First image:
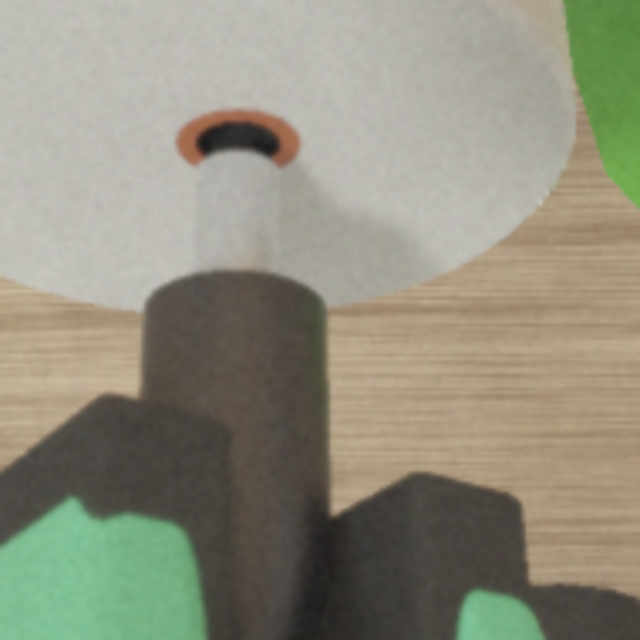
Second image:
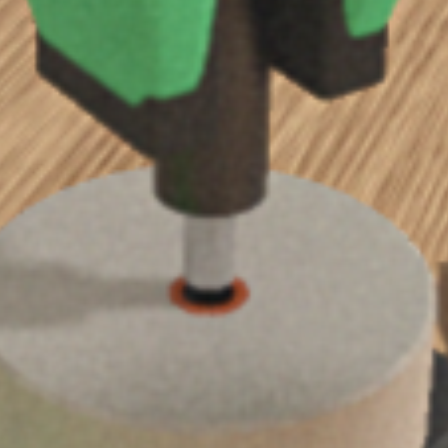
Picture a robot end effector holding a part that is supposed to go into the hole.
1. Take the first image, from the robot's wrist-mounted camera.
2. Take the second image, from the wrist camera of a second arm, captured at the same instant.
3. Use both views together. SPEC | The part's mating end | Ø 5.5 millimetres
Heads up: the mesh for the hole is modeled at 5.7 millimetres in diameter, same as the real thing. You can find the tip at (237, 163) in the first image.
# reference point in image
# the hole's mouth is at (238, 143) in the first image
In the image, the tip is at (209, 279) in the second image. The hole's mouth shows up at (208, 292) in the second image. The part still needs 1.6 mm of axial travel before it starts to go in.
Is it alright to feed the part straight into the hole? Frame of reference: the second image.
Yes. It's lined up and straight, so slide it straight in.
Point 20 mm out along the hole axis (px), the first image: (234, 426)
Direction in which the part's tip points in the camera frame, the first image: [0.00, -0.81, 0.58]
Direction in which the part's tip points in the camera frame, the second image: [-0.01, 0.85, 0.52]
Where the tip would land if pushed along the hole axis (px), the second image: (208, 292)
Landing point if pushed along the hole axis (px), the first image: (237, 143)
